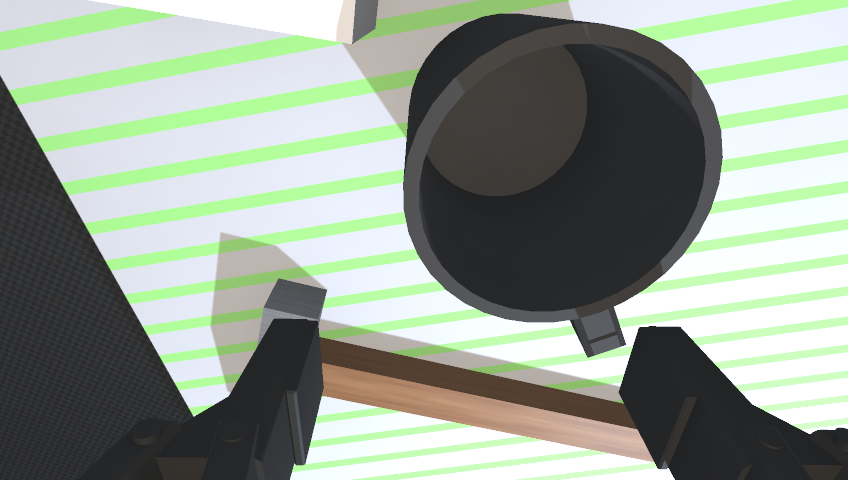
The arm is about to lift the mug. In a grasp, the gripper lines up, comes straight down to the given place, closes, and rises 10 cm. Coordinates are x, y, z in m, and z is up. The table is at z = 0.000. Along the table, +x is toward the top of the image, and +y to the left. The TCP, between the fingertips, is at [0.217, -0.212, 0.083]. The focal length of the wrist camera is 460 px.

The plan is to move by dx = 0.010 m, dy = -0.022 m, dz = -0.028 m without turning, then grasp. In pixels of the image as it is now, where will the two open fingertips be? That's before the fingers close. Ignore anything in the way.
[408, 265] and [669, 271]

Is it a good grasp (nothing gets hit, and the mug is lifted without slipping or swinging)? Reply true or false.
true
